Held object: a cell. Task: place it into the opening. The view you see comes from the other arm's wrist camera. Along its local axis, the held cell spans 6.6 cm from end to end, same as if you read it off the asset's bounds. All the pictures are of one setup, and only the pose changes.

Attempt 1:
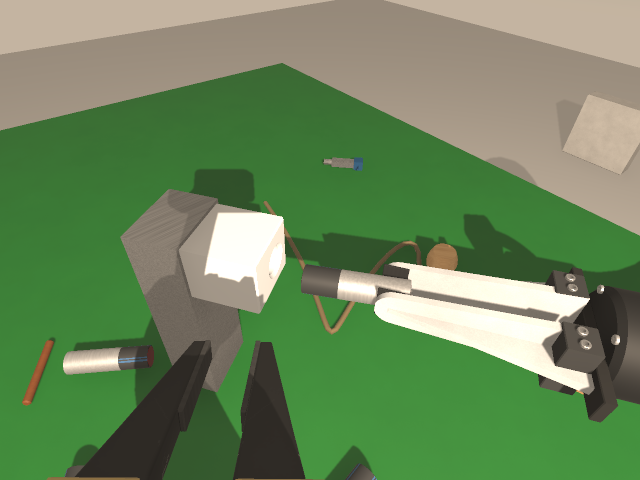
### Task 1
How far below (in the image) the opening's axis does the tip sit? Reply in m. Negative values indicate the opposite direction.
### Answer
0.0069

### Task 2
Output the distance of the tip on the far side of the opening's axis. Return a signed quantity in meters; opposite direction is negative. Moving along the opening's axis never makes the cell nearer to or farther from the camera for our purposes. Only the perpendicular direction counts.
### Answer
0.0080
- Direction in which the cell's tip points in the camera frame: [-0.98, -0.14, 0.17]

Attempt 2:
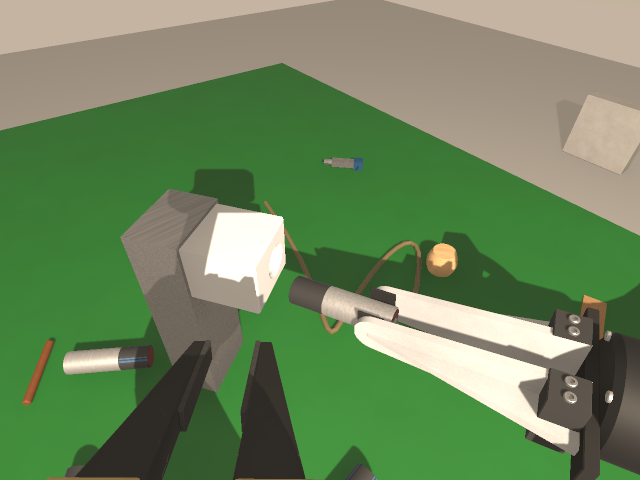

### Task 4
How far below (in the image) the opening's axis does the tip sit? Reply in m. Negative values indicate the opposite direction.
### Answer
0.0146

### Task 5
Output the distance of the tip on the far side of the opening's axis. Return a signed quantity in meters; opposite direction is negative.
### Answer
0.0116
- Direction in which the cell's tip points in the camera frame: [-0.89, -0.25, 0.39]

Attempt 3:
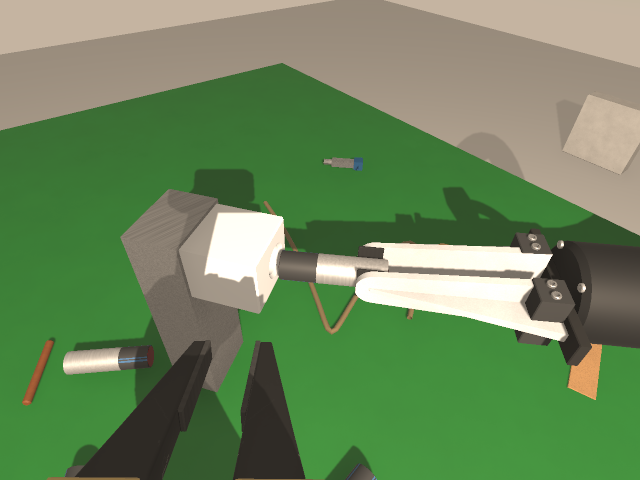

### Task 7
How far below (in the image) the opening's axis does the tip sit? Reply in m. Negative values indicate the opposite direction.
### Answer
0.0017

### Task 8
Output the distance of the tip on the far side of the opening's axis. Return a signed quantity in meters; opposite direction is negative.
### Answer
0.0018
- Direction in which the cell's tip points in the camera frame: [-0.99, -0.09, 0.07]

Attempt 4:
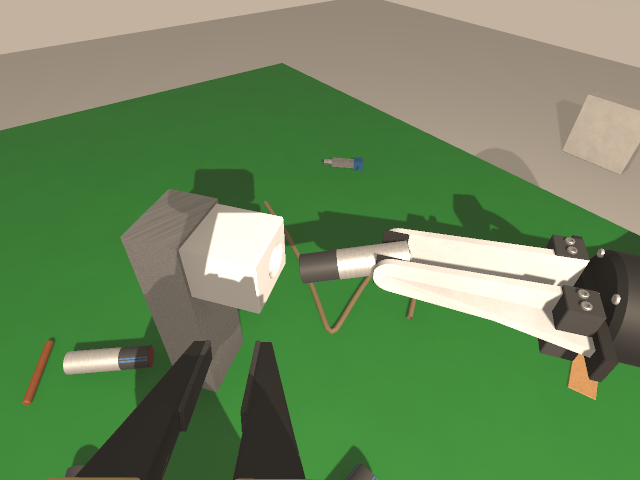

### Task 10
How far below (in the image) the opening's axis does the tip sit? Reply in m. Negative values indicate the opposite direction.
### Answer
0.0016

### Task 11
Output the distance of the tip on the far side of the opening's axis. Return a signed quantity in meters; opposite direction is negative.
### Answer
0.0020
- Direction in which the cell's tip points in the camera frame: [-0.99, 0.13, 0.11]

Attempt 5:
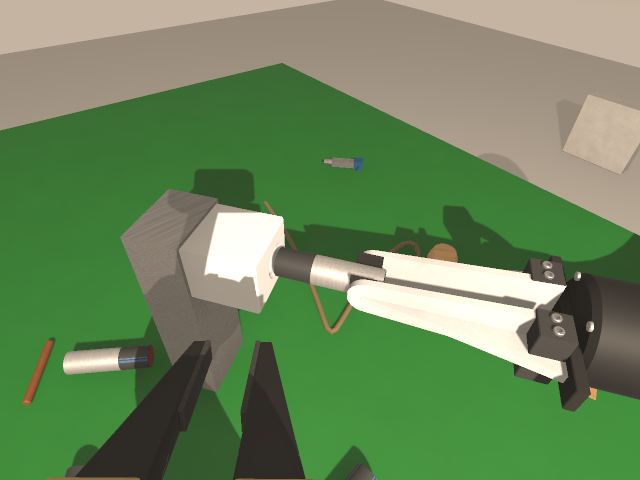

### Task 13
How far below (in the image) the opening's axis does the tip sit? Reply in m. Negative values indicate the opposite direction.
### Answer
0.0000

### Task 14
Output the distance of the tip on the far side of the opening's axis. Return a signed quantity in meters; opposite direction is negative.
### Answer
0.0000
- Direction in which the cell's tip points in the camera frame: [-0.96, -0.20, 0.20]

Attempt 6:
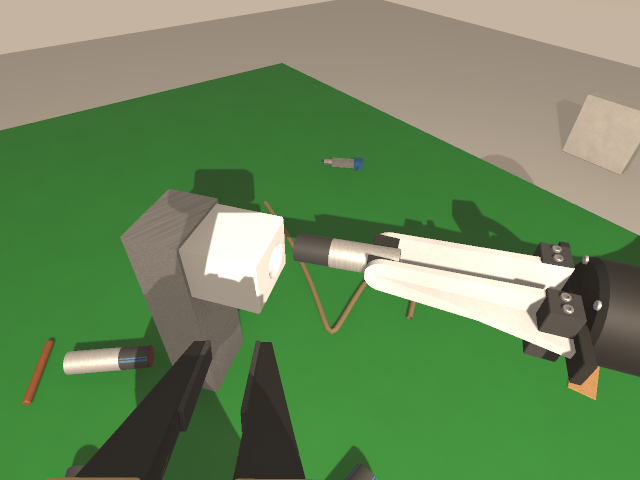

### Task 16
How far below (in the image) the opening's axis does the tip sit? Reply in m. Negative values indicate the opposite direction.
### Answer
-0.0112

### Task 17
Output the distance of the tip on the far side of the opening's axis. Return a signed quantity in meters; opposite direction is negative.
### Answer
0.0110
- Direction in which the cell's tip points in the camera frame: [-0.97, -0.16, 0.21]

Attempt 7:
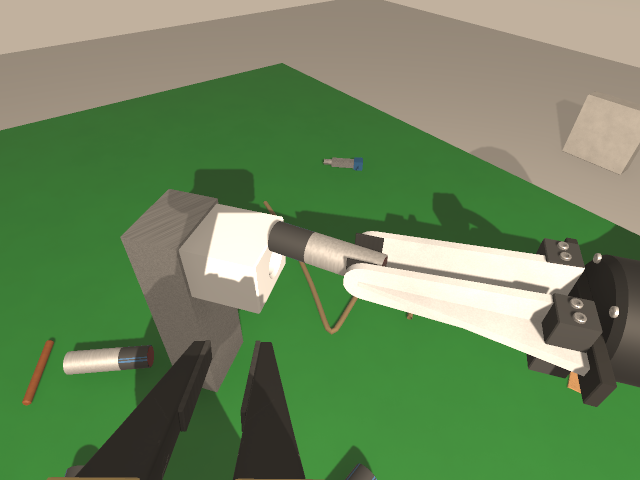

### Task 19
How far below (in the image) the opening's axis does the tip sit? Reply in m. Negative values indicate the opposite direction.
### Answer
-0.0142

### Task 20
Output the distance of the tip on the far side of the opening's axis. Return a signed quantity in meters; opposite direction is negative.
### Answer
-0.0159
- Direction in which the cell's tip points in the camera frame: [-0.91, -0.29, 0.30]

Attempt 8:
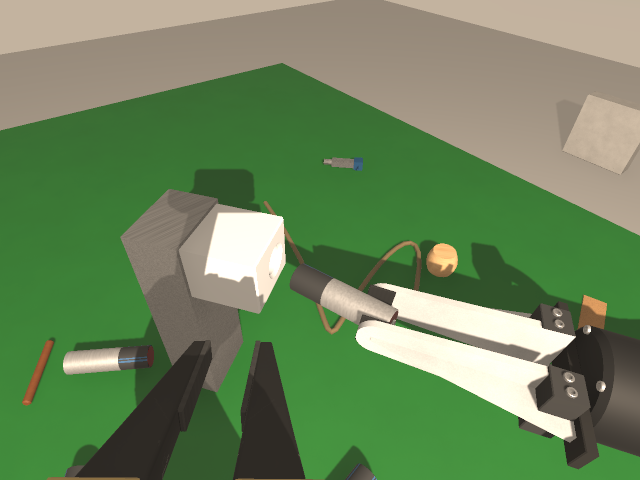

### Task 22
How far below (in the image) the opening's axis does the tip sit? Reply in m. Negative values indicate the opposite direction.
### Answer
0.0066

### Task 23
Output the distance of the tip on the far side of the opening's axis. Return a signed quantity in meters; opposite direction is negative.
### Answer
0.0081
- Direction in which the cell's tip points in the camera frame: [-0.83, -0.38, 0.40]
